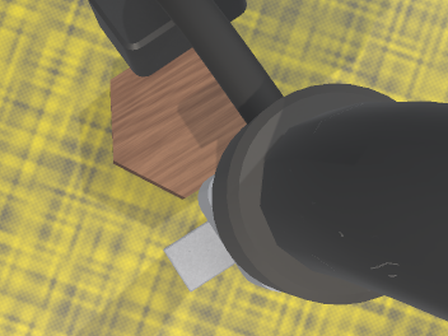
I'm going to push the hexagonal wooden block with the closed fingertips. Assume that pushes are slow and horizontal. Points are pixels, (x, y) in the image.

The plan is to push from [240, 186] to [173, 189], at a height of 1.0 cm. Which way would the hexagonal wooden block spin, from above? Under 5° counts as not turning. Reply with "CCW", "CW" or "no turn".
CW

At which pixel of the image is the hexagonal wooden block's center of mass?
[180, 119]

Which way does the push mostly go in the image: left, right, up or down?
left
